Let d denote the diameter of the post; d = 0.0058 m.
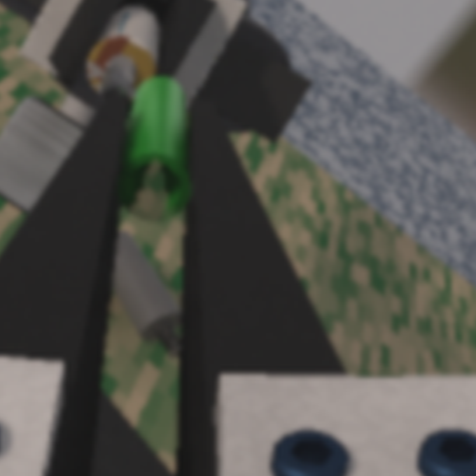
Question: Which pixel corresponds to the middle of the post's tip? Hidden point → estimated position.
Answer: [112, 95]

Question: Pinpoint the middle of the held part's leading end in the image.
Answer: [160, 100]

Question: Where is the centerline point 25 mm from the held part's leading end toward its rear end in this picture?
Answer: [157, 134]

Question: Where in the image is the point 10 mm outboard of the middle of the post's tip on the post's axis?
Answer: [108, 107]

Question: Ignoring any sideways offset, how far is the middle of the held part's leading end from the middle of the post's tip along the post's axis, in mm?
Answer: Unclear from nearly end-on: probably 0 to 13 mm. A look from the side would help.

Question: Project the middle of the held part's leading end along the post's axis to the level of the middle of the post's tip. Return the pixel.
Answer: [160, 99]

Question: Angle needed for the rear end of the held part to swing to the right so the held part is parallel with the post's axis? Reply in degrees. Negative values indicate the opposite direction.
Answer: 0.0
